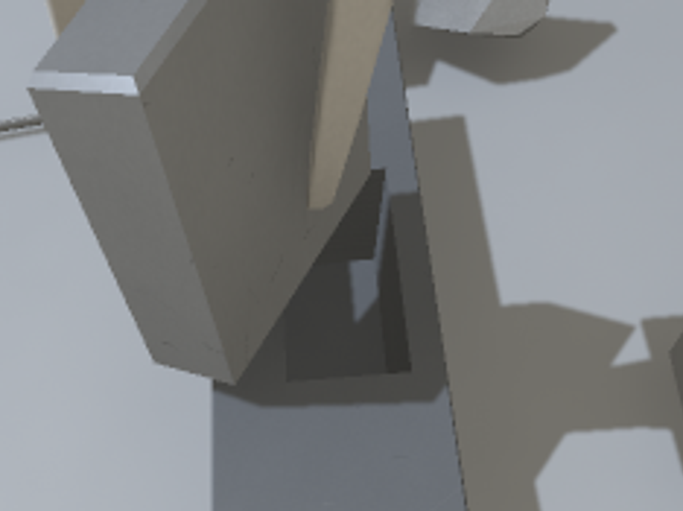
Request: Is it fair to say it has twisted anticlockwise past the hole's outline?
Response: No
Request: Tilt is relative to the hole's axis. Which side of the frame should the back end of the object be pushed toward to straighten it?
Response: Right
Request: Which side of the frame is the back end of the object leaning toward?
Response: Left
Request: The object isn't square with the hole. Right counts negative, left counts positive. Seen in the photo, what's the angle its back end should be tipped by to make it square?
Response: -10°
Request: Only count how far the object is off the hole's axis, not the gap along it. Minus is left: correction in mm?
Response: 12 mm
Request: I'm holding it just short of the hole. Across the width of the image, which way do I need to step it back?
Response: To the right.
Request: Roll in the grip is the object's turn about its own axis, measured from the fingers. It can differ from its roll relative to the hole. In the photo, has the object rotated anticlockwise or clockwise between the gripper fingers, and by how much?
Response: It has rotated 32° clockwise between the fingers.
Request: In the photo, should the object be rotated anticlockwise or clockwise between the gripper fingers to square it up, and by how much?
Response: It should be rotated 32° anticlockwise between the fingers.
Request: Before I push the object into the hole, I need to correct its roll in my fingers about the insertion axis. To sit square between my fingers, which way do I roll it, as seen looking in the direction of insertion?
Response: Counterclockwise
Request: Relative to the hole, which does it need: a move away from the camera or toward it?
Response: away
